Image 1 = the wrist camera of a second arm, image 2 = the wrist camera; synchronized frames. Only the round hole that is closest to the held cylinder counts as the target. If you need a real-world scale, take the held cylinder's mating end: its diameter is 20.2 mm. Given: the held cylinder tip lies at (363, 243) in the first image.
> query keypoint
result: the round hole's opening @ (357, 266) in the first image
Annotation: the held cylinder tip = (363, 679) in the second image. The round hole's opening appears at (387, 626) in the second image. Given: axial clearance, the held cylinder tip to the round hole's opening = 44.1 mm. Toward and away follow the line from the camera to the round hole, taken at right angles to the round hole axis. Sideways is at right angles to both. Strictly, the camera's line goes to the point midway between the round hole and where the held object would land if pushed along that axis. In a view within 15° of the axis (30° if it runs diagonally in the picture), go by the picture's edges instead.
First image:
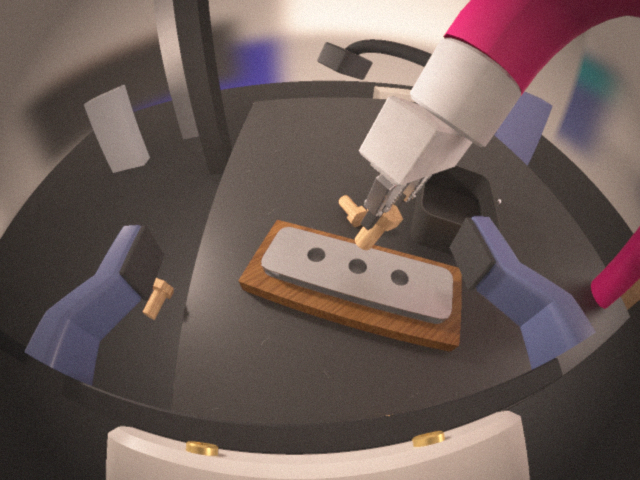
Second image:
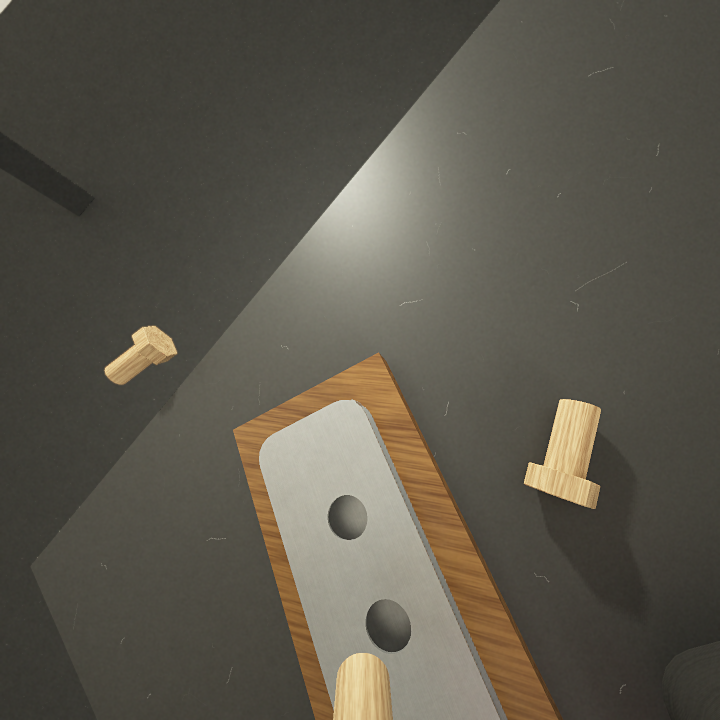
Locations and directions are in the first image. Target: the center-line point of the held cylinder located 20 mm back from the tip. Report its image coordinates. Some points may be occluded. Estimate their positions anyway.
(372, 230)

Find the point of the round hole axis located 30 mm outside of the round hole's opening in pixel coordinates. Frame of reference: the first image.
(361, 250)

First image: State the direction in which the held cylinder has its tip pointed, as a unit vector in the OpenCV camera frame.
[-0.36, 0.64, 0.68]

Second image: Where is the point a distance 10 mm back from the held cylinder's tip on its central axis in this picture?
(363, 704)

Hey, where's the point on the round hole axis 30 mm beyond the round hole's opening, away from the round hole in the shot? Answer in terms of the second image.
(372, 657)

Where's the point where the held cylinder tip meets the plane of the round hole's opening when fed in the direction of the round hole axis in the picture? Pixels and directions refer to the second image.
(387, 627)

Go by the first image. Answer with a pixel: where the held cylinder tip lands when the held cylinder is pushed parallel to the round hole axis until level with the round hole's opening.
(358, 266)

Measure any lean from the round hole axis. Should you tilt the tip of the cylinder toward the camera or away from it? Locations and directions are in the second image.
away

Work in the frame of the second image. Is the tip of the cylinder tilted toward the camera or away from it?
toward

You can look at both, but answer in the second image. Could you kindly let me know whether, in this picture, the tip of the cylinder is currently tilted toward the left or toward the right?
The tip is tilted toward the left.
